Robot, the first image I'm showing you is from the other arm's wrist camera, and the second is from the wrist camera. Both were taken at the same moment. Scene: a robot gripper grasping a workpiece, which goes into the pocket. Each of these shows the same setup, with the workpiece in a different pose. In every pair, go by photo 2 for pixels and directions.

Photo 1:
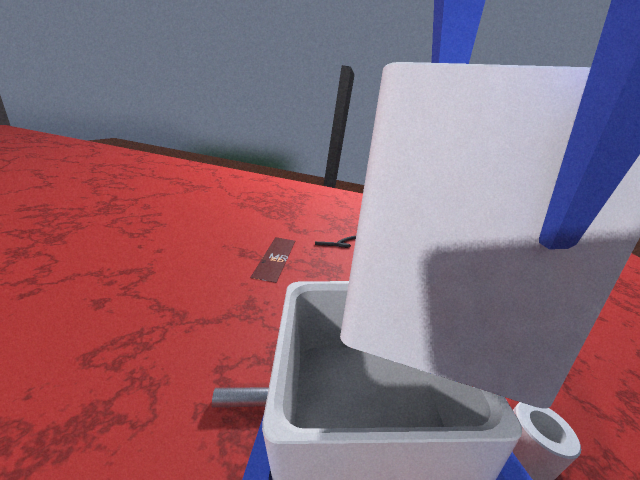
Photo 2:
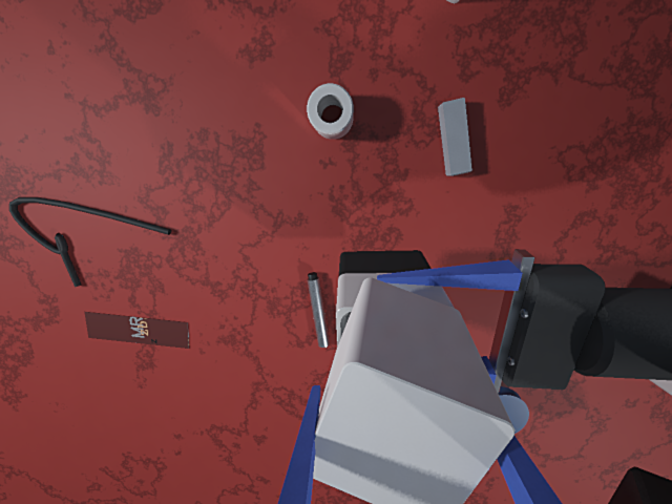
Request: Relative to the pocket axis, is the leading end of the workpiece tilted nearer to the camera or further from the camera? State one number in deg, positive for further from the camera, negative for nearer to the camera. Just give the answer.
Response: 8.7
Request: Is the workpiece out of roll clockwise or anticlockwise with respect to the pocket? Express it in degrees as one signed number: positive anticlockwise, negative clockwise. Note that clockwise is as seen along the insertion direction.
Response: -19.4
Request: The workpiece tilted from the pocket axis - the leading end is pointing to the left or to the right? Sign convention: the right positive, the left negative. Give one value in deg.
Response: 6.3
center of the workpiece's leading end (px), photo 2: [394, 333]
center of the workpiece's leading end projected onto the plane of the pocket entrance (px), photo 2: [393, 326]
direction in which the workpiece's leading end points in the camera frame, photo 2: [0.17, -0.29, 0.94]

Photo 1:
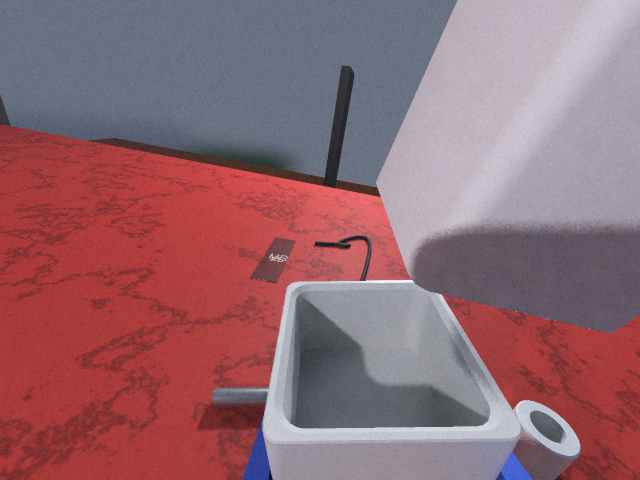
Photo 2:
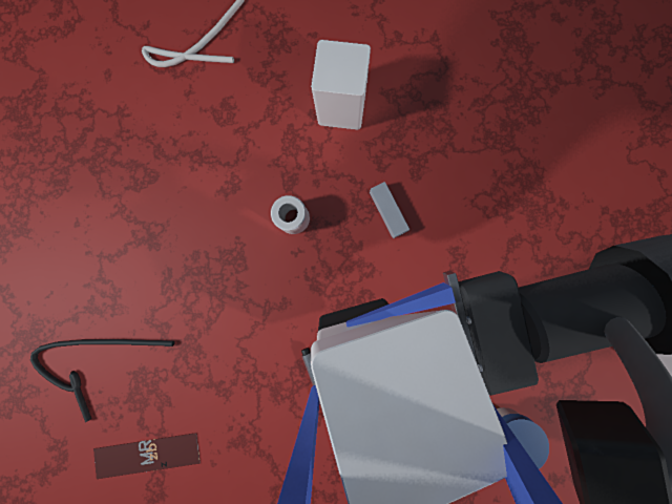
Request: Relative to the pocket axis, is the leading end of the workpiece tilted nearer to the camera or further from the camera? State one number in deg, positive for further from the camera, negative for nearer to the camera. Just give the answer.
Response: 17.8
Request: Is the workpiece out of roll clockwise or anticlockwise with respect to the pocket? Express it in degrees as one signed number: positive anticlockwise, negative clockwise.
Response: 0.4
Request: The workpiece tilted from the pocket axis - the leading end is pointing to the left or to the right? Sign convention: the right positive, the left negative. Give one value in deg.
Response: -8.4
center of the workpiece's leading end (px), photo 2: [369, 376]
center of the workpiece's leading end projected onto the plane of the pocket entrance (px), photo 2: [362, 348]
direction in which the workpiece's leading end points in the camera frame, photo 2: [-0.09, 0.25, 0.97]
